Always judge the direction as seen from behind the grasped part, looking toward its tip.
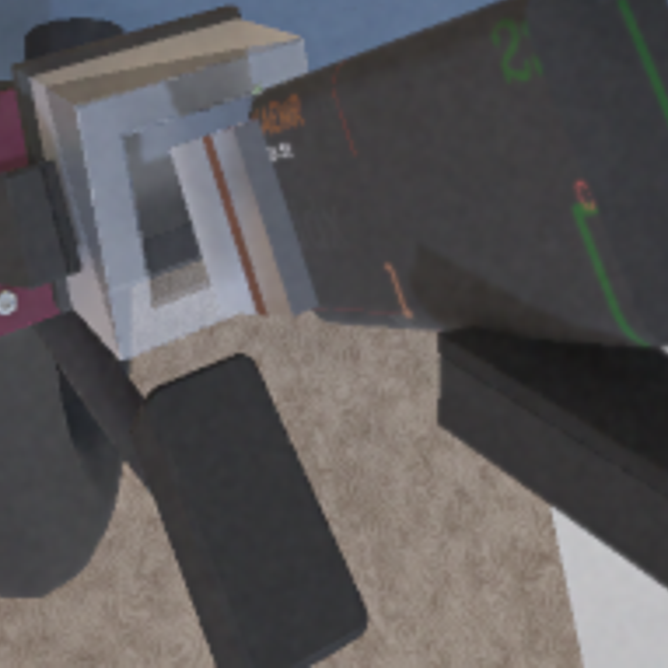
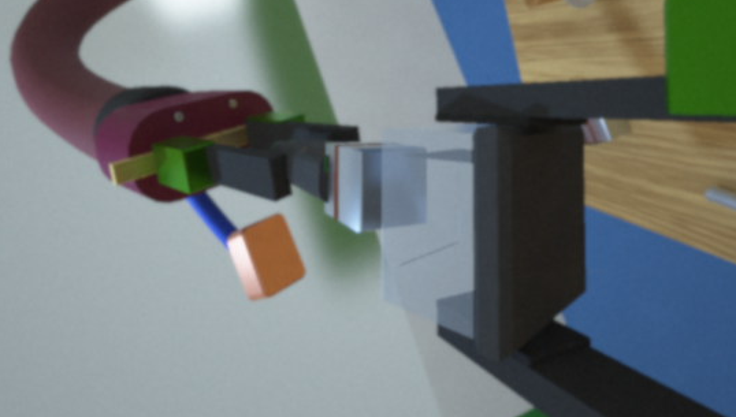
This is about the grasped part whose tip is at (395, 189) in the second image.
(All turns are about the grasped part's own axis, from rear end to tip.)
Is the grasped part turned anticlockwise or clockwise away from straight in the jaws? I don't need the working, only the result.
Anticlockwise

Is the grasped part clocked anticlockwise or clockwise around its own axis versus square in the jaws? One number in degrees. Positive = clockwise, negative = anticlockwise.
-14
